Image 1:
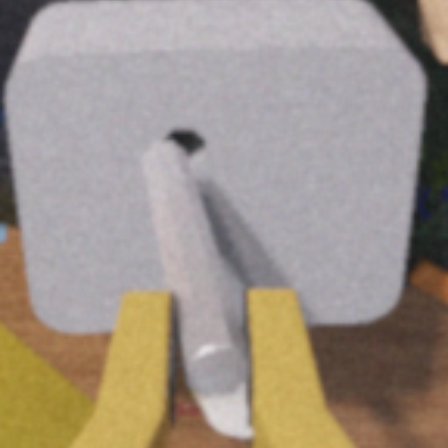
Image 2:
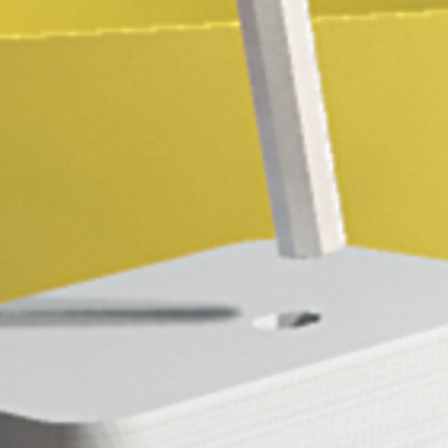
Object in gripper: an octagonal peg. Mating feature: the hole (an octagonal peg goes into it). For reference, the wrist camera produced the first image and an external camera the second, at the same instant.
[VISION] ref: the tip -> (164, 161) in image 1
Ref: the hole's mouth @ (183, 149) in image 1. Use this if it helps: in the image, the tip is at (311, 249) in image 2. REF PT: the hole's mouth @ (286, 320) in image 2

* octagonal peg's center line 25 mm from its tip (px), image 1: (177, 212)
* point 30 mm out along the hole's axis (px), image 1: (188, 208)
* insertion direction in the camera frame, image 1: [-0.03, -0.58, 0.81]
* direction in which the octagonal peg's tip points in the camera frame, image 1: [-0.13, -0.57, 0.81]
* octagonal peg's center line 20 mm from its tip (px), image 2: (291, 124)
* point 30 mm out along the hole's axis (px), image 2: (268, 129)
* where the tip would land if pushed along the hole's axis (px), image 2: (318, 315)
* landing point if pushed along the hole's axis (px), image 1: (163, 142)

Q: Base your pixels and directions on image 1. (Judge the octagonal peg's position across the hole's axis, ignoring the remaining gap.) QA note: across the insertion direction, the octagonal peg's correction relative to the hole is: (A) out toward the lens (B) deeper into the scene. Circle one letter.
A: B

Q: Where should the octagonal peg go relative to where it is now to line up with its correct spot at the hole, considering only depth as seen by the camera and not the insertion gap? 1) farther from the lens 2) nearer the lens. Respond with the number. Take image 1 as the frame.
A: 1

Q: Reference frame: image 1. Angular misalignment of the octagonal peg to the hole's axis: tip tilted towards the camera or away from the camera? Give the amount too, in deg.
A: 0.5 degrees away

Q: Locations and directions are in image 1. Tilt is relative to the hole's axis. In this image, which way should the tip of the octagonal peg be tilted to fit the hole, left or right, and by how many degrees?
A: Right, 5.5 degrees

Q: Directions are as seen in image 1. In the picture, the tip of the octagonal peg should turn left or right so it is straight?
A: right

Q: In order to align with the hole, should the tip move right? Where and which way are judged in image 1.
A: yes
